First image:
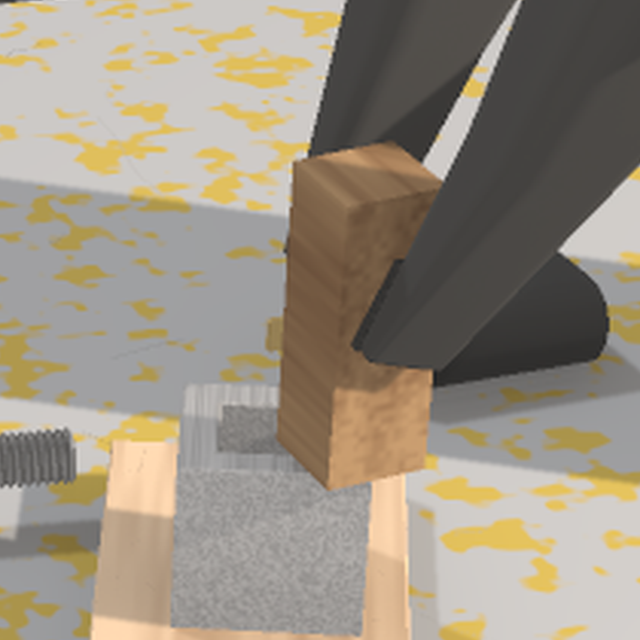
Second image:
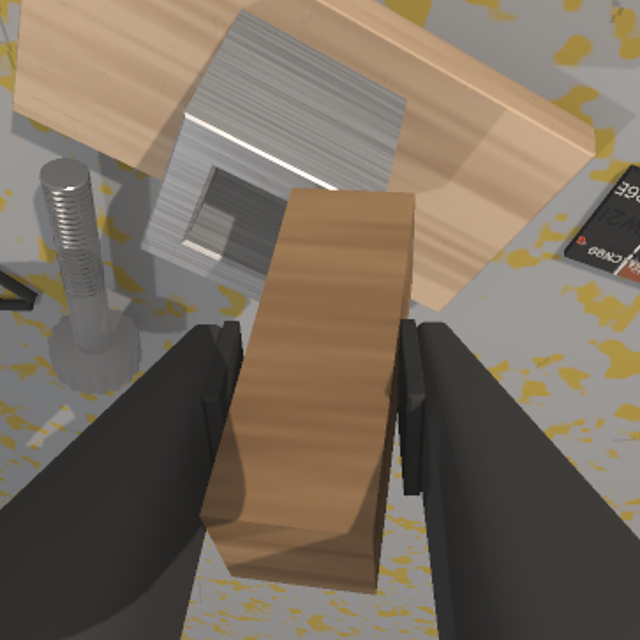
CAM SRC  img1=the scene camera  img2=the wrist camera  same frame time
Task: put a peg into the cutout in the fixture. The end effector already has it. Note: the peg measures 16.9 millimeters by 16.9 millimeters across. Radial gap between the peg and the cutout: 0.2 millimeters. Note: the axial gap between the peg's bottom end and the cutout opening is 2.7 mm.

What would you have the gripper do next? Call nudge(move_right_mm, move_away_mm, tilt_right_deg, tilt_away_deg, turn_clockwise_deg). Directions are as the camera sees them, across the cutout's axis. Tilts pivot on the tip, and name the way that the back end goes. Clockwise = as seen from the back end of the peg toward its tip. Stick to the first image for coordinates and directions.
nudge(-11.8, 13.1, 0, 3, 29)
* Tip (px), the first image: (349, 454)
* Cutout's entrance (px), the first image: (275, 428)
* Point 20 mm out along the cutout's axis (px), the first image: (281, 315)
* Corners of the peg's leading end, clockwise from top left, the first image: (276, 440), (371, 419), (424, 469), (327, 491)
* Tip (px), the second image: (355, 235)
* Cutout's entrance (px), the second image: (250, 232)
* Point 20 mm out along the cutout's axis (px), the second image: (213, 330)
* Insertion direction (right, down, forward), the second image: [0.19, -0.78, 0.59]
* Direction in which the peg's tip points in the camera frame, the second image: [0.15, -0.80, 0.59]
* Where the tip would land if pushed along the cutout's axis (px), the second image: (358, 223)
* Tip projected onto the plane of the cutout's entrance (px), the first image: (348, 469)
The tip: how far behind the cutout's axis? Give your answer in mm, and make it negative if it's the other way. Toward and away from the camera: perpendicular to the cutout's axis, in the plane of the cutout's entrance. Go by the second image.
-9
